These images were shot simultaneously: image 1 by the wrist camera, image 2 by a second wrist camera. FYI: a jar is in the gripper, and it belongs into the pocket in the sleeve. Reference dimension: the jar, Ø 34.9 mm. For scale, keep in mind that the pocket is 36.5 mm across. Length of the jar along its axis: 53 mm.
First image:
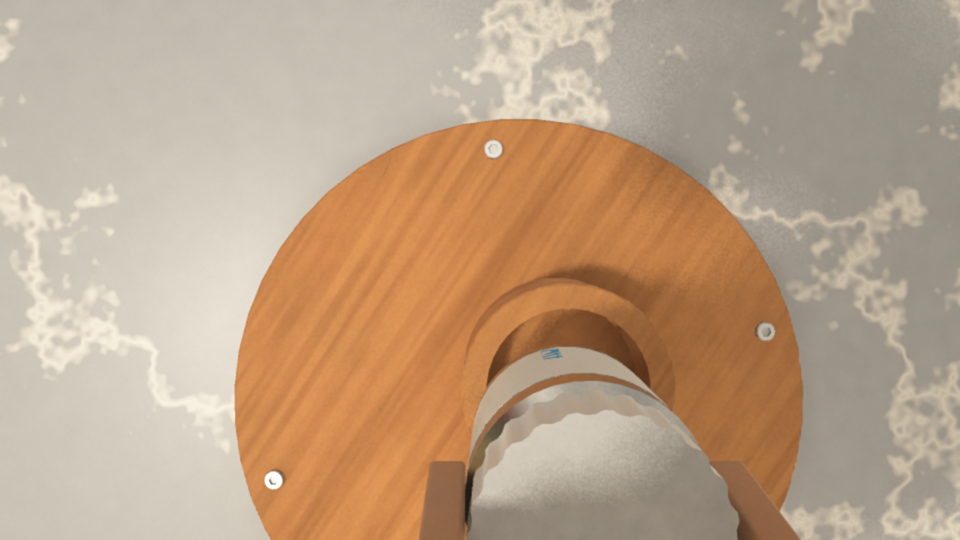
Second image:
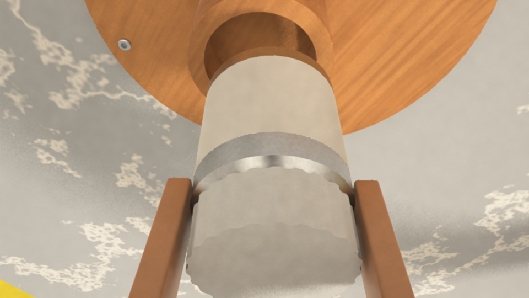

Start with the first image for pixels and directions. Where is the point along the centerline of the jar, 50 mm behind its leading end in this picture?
(599, 536)
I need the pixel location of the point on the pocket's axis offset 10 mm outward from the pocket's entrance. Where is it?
(574, 400)
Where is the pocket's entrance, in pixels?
(568, 390)
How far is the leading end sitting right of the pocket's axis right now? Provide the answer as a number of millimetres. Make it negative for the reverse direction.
-3.4
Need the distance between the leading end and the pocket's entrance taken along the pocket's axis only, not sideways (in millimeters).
21.7 mm
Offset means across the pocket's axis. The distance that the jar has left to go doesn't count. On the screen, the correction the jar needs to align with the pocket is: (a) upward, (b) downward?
(a) upward
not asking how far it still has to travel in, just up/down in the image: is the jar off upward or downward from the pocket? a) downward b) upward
a
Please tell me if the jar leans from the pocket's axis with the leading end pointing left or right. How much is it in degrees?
Right, 1°
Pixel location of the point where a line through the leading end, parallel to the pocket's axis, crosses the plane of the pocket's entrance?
(552, 407)
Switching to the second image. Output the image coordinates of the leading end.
(270, 97)
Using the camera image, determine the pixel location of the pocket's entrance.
(260, 64)
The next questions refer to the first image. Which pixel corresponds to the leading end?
(564, 432)
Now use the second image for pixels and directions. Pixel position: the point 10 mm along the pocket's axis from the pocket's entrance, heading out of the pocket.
(259, 83)
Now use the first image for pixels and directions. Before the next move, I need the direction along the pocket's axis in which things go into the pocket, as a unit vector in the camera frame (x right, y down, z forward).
[0.00, -0.03, 1.00]
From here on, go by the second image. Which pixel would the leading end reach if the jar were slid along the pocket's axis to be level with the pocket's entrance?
(270, 54)
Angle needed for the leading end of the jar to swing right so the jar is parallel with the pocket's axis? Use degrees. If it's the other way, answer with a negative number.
1
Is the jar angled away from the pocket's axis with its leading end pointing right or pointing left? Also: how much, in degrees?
Left, 1°
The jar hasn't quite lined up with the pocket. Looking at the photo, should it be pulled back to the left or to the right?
It should be pulled back to the left.
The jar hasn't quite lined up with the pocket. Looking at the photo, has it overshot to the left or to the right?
It has overshot to the right.
